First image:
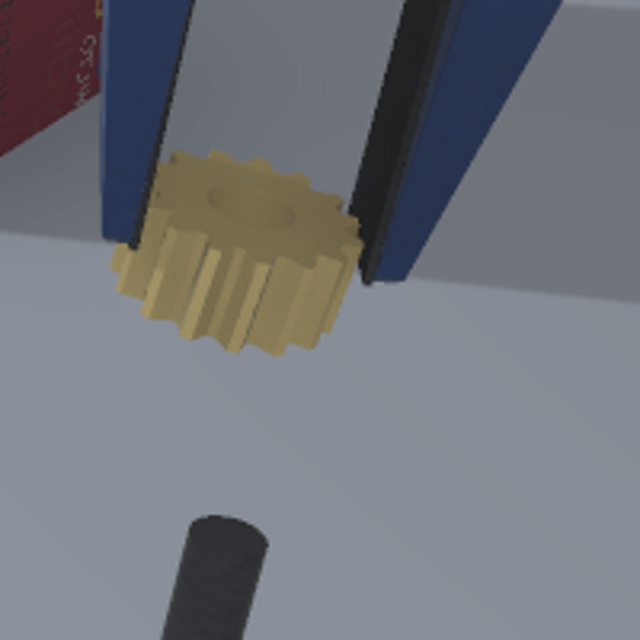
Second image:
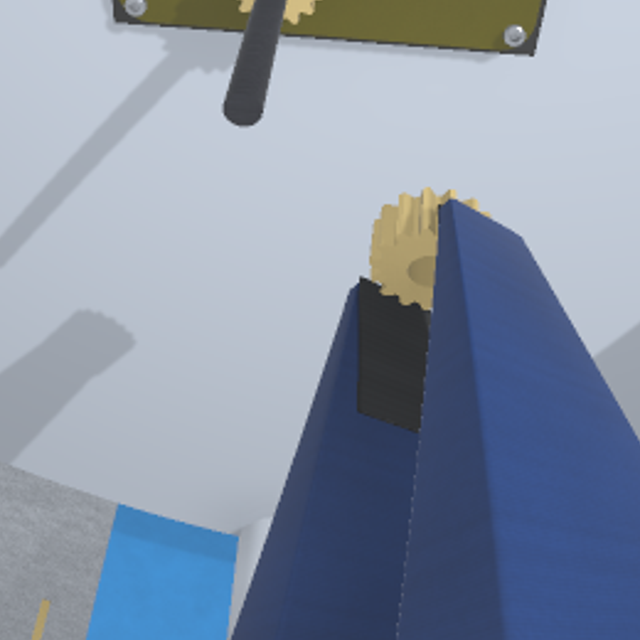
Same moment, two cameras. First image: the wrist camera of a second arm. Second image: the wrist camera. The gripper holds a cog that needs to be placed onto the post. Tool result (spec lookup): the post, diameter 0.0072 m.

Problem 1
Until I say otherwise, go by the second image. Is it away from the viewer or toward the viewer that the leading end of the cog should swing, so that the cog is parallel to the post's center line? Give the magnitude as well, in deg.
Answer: 2 deg away
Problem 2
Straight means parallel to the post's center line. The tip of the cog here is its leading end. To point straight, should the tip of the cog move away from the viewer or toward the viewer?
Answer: away
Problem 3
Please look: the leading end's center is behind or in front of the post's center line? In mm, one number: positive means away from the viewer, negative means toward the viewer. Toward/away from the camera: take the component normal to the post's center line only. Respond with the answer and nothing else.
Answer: 24.7
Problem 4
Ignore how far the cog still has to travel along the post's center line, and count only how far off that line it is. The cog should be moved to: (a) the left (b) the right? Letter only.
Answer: a
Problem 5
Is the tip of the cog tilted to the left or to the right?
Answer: The tip is tilted to the right.
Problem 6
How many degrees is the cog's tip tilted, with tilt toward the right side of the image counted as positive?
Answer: 5°
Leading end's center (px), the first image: (220, 293)
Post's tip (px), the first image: (228, 537)
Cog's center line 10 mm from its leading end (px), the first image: (249, 210)
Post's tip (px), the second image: (242, 110)
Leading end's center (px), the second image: (433, 231)
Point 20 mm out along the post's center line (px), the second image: (224, 184)
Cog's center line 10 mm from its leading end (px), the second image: (432, 270)
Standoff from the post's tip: 2.8 mm
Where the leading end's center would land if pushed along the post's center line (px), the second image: (432, 221)
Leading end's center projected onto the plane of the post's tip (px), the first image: (214, 317)
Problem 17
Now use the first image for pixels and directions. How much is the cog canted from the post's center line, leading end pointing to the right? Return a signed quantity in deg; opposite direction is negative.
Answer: -5
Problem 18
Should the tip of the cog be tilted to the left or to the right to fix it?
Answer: The tip should be tilted to the right.
